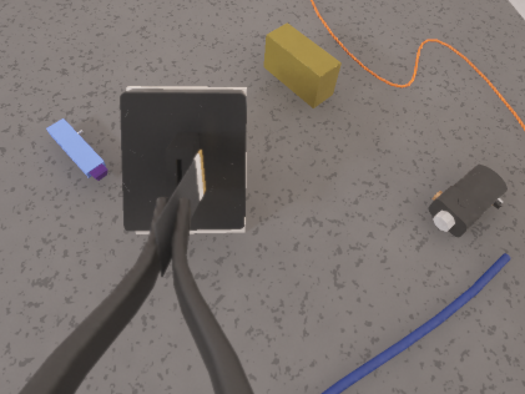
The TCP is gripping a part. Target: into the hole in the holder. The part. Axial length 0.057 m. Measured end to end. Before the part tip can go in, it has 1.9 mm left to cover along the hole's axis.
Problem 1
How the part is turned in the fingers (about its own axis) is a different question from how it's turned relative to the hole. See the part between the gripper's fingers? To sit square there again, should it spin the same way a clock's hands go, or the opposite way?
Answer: It should spin the same way as a clock's hands, by 6.5°.
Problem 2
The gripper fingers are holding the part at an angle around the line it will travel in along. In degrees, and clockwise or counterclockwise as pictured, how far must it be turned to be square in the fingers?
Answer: 6.5 degrees, clockwise
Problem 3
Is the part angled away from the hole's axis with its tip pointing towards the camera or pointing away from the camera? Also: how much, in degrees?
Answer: Towards, 11.9°
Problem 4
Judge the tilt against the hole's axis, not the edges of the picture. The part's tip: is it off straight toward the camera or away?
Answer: Toward, by 11.9°.
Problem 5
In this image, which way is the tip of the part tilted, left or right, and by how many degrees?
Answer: Right, 6.0 degrees
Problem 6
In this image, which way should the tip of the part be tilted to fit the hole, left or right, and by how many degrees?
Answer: Left, 6.0 degrees
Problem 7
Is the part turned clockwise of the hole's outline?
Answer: No.
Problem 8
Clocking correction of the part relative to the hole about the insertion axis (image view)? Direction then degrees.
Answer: CW 3.5 deg
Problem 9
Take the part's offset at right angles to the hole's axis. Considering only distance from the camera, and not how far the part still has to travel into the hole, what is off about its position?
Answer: It is too close to the camera
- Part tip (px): (202, 170)
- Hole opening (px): (179, 182)
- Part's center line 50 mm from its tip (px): (165, 238)
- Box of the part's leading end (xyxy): [199, 149, 205, 189]
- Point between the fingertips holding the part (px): (175, 207)
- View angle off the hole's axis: 19.4°
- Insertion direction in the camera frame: [-0.08, -0.14, 0.99]
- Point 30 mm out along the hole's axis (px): (168, 207)
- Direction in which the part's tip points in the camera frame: [0.09, -0.29, 0.95]
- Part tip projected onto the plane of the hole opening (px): (203, 168)
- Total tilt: 13.3°
